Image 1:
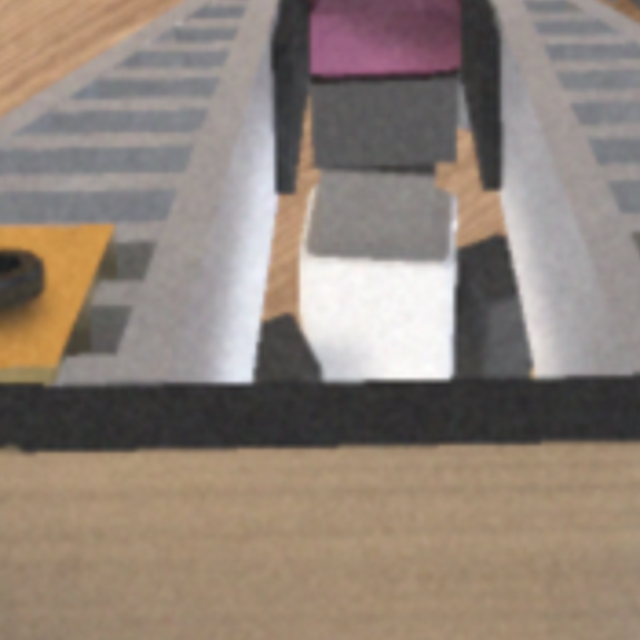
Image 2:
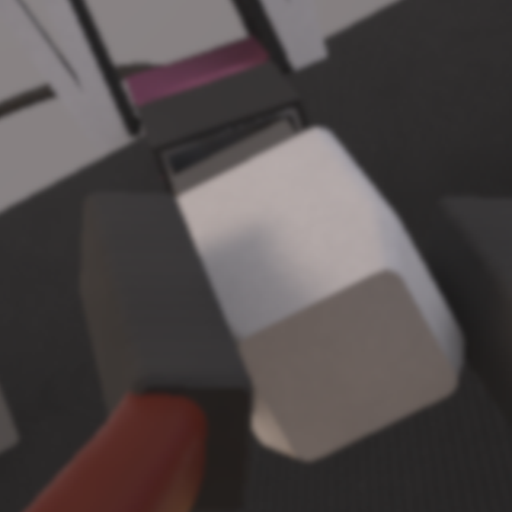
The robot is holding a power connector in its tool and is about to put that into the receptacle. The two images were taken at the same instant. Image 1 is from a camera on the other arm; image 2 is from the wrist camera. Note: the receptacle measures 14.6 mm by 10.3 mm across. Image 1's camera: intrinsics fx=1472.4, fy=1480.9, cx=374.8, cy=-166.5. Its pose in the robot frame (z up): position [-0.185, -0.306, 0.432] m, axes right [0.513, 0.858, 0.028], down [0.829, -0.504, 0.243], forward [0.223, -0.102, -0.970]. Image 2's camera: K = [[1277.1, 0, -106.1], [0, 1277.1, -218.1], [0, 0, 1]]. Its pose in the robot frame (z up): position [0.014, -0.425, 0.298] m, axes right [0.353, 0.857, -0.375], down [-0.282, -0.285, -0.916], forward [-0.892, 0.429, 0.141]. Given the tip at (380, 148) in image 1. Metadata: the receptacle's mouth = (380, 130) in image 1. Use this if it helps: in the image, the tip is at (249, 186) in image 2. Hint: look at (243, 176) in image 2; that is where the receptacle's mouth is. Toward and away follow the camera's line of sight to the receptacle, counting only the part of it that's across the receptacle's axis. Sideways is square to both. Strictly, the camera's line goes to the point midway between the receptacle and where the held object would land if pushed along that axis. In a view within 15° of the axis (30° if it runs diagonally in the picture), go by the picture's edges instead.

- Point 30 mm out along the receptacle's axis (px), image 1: (378, 308)
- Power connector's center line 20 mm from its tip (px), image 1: (379, 273)
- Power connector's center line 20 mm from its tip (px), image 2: (294, 269)
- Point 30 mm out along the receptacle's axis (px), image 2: (320, 321)
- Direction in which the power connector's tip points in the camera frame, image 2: [0.06, -0.08, 0.99]
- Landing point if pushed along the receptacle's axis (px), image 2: (243, 175)
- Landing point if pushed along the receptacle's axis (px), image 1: (380, 131)
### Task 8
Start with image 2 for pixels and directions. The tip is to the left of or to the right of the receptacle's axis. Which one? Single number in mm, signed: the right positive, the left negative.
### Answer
0.0
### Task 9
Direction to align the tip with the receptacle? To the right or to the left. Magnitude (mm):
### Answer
0.0 mm
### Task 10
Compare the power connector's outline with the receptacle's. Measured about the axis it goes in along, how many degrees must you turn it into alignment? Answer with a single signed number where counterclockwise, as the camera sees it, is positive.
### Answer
-9 degrees
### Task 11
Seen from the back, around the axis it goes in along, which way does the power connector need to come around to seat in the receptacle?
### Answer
Clockwise
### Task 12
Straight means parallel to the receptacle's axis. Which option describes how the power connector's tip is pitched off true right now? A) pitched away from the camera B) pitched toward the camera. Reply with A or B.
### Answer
A
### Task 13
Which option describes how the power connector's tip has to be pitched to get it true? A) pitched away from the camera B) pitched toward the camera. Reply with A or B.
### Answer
B
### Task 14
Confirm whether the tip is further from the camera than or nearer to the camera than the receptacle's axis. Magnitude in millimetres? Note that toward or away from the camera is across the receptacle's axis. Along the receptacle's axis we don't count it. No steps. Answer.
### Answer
0.1 mm nearer
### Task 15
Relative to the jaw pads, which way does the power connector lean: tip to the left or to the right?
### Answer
Right
